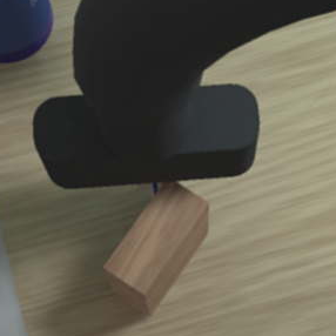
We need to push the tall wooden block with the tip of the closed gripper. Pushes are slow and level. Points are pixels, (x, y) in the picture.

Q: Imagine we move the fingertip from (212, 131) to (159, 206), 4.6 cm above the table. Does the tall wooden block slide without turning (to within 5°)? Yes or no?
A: No
